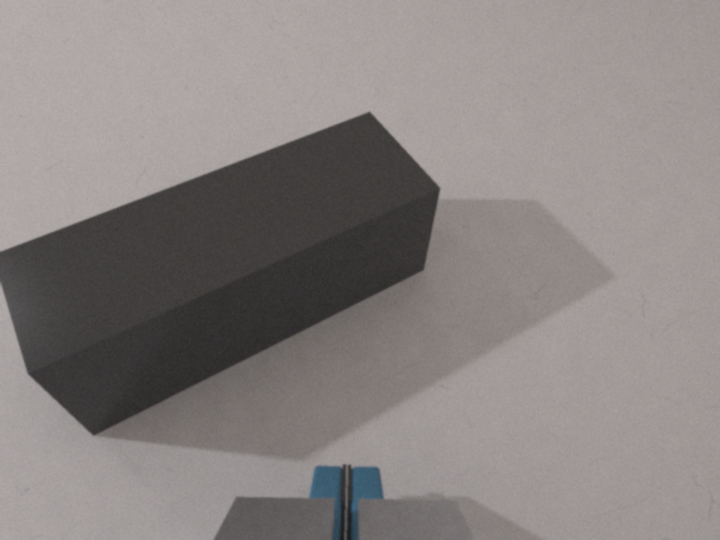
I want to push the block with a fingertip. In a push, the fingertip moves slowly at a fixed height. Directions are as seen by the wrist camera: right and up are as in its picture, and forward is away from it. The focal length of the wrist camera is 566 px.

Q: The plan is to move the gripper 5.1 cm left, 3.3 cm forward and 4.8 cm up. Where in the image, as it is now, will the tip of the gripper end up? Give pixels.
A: [157, 279]

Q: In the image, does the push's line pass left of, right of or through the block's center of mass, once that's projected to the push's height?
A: Left of it

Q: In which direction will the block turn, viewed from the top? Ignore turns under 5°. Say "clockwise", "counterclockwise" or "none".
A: clockwise

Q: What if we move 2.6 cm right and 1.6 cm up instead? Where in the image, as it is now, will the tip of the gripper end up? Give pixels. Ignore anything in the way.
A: [469, 439]
